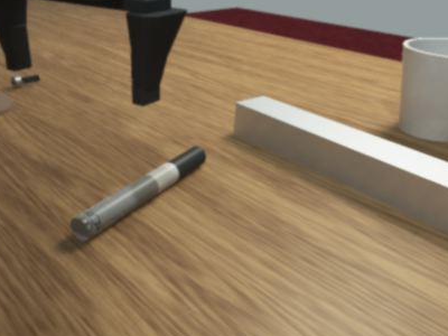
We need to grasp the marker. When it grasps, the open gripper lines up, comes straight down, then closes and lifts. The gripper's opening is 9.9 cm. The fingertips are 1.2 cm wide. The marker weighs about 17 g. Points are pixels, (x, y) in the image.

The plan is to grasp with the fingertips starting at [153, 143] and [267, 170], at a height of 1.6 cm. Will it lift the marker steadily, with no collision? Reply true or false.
false
